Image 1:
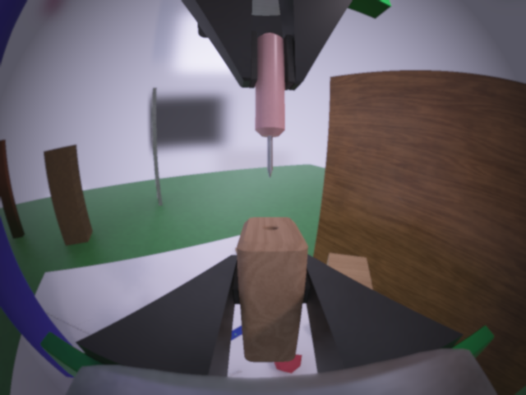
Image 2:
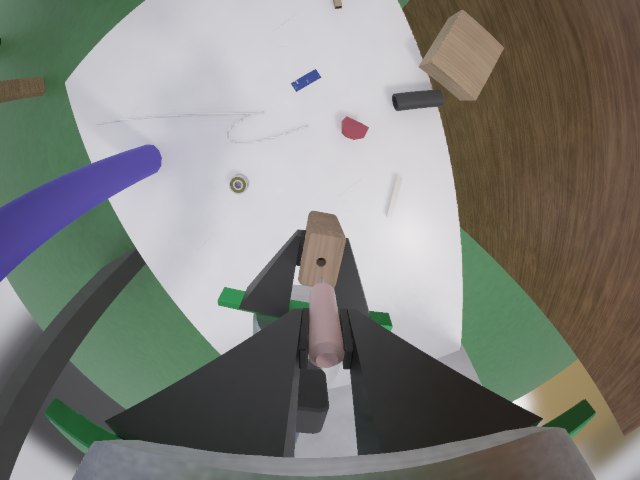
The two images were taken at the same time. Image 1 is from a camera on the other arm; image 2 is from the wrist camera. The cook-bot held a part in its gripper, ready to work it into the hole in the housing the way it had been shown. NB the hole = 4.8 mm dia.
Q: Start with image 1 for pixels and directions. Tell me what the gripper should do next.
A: It's lined up and straight, so guide it straight in.
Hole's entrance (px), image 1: (270, 227)
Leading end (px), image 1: (269, 177)
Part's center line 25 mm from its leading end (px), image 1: (270, 101)
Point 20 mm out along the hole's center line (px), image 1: (271, 167)
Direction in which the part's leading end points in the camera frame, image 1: [0.00, 0.99, 0.14]
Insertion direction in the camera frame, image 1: [0.00, 0.99, 0.14]
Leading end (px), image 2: (321, 277)
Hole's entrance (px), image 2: (321, 262)
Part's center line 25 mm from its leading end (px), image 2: (323, 307)
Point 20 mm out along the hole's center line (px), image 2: (322, 279)
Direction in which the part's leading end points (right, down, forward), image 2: [-0.03, -0.29, 0.96]
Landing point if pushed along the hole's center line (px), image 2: (320, 263)
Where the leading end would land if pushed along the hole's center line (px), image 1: (269, 227)
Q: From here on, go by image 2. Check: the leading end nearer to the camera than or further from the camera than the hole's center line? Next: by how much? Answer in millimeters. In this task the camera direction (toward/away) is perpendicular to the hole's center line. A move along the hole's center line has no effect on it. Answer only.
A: Further, 0.3 mm
